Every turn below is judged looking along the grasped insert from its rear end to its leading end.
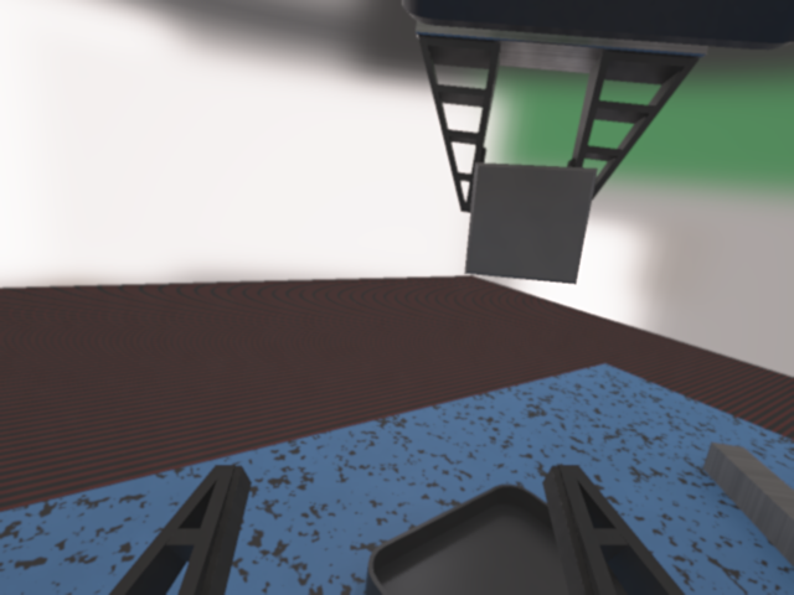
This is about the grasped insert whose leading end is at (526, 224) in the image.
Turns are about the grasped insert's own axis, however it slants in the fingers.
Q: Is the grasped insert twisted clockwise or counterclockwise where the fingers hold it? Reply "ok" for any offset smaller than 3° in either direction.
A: clockwise
